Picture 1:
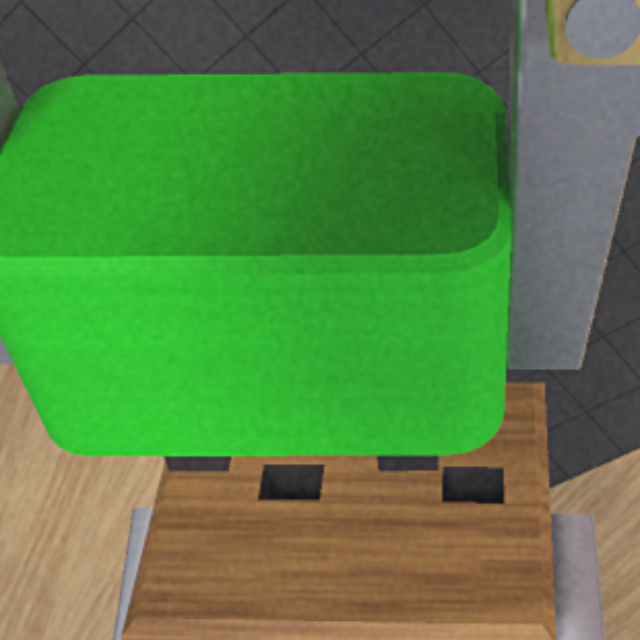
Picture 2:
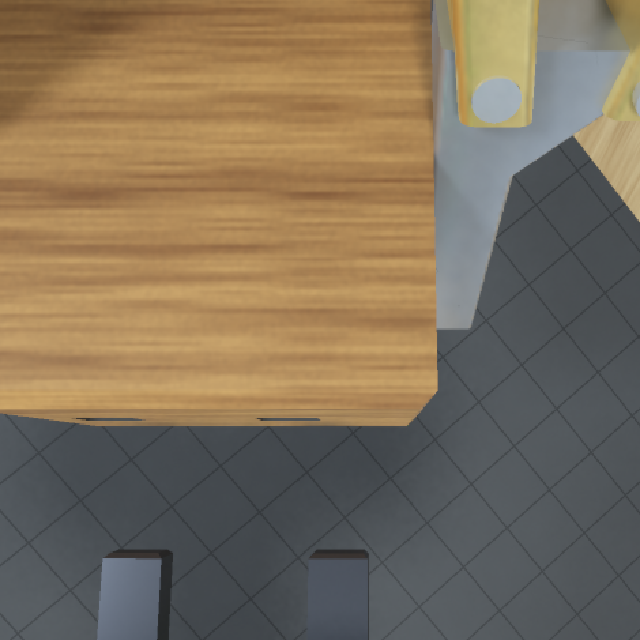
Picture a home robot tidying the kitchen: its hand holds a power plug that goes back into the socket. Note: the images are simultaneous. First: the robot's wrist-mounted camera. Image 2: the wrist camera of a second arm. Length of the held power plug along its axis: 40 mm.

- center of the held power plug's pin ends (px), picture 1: [306, 458]
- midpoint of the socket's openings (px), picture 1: [382, 483]
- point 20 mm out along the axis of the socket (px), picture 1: [370, 378]
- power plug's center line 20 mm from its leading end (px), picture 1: [280, 330]
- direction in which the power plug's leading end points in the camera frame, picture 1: [0.01, 0.68, 0.74]
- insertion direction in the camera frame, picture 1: [0.01, 0.67, 0.75]
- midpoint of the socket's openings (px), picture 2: [200, 419]
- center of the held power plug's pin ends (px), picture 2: [238, 551]
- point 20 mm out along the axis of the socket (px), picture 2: [191, 591]
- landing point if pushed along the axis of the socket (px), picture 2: [244, 416]
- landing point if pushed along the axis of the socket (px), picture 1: [320, 531]

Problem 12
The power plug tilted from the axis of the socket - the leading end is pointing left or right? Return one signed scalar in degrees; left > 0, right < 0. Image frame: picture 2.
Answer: 0

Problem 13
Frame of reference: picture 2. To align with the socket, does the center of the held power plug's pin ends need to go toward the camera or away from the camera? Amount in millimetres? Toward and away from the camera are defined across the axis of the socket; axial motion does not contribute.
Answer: 8.1 mm away

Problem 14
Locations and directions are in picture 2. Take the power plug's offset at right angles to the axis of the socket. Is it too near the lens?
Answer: Yes

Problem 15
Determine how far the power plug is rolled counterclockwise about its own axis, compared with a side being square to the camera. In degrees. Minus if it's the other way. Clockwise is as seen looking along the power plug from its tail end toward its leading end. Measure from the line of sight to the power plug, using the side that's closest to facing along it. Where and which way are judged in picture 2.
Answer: +12

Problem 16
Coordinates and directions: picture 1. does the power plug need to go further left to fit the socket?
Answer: no

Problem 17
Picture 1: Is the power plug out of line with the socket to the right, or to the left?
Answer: left
